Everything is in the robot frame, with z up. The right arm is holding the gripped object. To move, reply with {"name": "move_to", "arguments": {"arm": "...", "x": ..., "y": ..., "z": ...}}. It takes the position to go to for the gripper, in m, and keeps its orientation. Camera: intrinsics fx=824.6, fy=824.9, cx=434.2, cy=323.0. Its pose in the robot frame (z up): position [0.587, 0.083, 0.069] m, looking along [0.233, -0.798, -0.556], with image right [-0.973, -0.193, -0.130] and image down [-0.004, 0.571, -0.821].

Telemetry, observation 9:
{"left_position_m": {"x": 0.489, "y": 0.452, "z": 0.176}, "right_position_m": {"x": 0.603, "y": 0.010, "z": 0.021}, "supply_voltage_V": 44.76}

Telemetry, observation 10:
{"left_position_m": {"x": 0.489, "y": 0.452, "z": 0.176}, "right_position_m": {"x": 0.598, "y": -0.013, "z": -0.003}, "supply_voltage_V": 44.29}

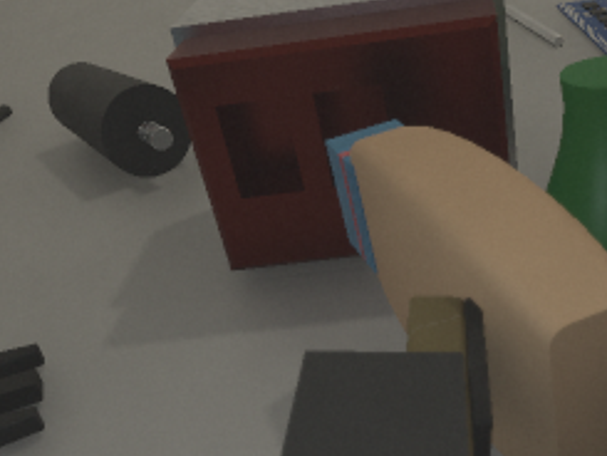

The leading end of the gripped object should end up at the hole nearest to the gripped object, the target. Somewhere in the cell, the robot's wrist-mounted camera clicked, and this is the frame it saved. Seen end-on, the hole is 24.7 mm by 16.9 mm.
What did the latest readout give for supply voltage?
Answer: 44.29 V
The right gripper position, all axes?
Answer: {"x": 0.598, "y": -0.013, "z": -0.003}
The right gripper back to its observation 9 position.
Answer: {"name": "move_to", "arguments": {"arm": "right", "x": 0.603, "y": 0.010, "z": 0.021}}
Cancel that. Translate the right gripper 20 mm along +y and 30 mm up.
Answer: {"name": "move_to", "arguments": {"arm": "right", "x": 0.598, "y": 0.007, "z": 0.027}}
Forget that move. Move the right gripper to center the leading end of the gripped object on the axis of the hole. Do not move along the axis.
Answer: {"name": "move_to", "arguments": {"arm": "right", "x": 0.603, "y": -0.012, "z": -0.004}}
